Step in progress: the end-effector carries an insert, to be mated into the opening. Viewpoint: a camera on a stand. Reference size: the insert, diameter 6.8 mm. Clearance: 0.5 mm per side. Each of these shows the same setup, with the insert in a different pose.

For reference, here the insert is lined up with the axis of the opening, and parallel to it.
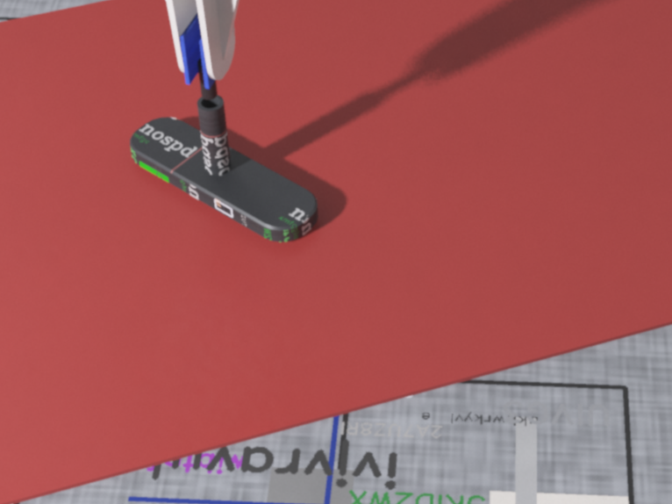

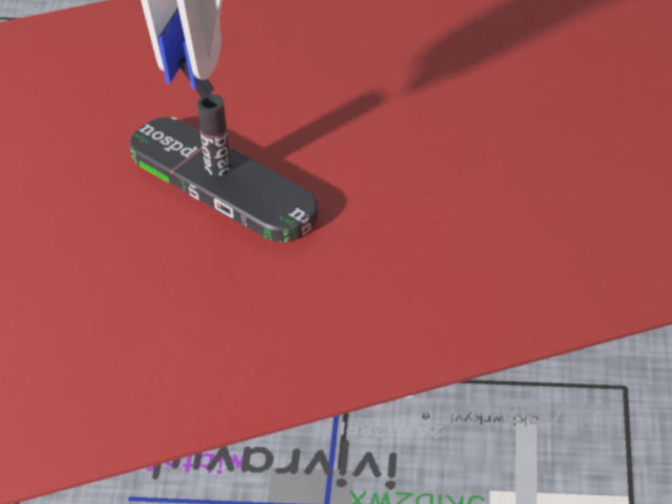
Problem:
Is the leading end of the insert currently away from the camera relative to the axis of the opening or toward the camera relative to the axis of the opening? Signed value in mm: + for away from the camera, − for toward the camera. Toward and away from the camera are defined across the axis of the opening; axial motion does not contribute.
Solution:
-8
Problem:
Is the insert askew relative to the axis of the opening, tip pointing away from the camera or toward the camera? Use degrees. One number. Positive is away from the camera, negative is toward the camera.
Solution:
-19

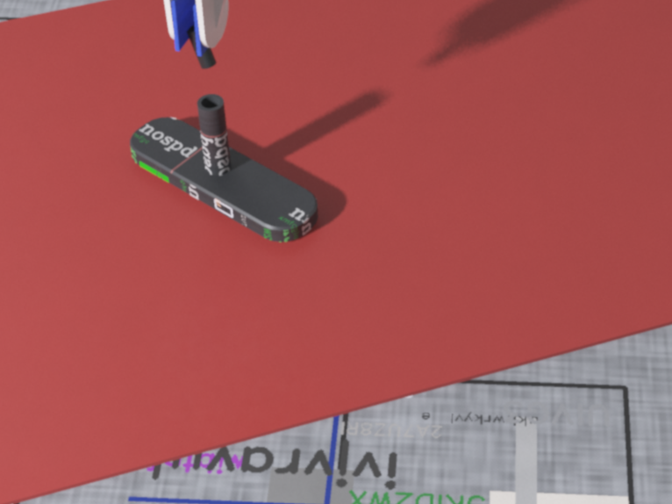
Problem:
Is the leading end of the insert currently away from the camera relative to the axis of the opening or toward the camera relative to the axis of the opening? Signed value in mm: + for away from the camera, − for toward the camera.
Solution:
3
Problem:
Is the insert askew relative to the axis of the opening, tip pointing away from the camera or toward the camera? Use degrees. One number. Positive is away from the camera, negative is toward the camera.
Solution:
-14

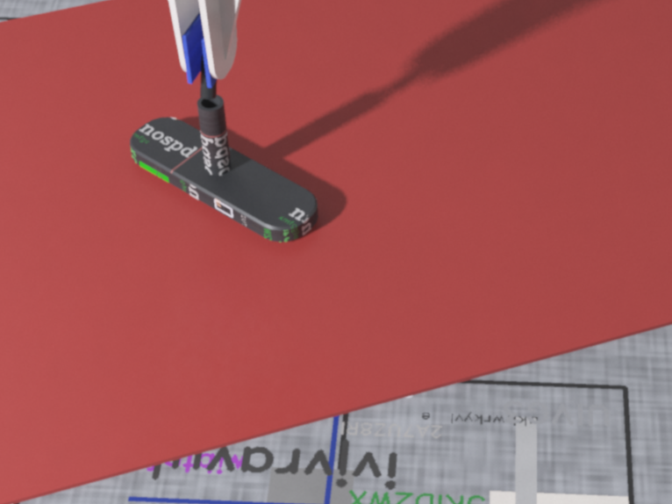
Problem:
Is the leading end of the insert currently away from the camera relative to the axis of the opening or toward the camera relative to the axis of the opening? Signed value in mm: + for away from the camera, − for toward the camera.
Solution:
-1
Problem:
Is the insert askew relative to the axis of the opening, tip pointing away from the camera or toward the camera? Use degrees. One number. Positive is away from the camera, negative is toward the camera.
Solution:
-18

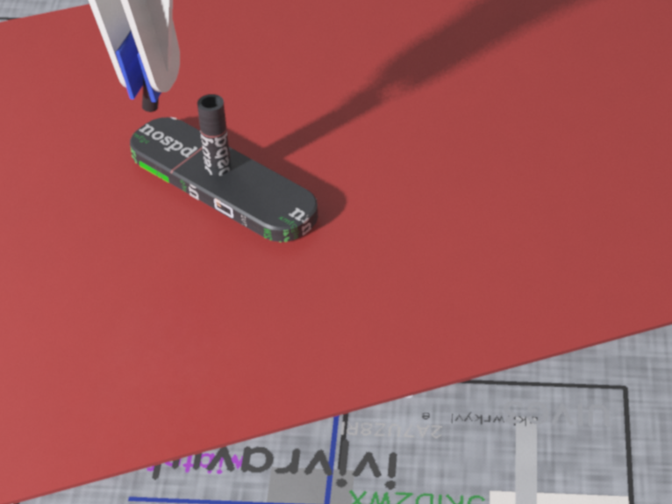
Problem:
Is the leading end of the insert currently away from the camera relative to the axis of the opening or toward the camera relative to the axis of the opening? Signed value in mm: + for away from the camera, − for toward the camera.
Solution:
-8

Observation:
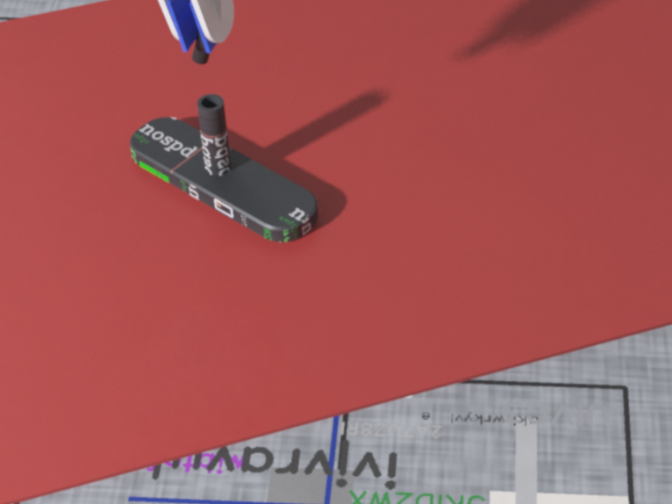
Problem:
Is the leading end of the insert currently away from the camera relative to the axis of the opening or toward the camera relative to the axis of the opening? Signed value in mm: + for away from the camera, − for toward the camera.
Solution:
-4
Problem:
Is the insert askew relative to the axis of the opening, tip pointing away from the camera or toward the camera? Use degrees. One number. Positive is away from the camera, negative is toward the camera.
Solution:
5

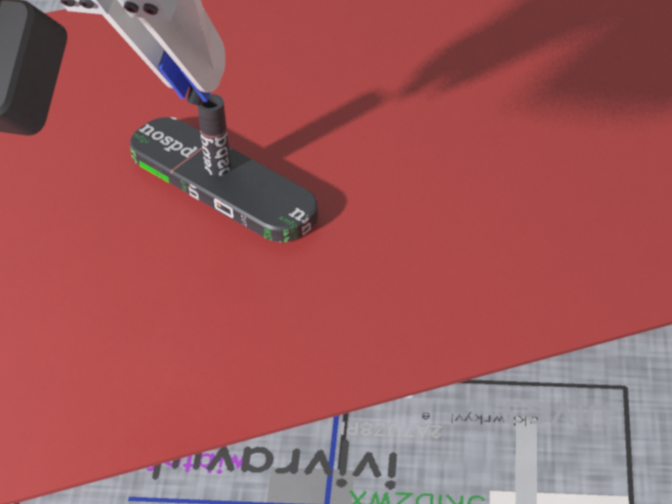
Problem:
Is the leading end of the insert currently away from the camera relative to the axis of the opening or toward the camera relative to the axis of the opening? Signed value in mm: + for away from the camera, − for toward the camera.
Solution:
-11
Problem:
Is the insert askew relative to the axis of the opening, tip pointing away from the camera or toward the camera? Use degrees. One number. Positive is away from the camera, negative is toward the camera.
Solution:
-18

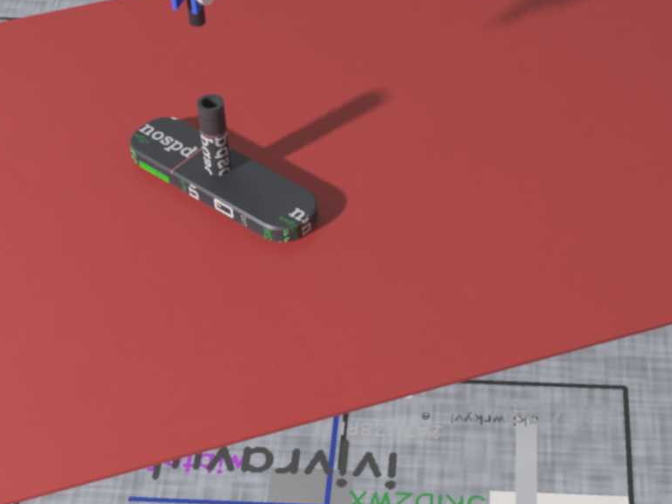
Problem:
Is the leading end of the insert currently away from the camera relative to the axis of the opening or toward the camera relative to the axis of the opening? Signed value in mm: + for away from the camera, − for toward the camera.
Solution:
4
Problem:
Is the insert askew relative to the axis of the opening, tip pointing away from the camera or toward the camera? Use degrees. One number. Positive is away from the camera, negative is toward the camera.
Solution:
0
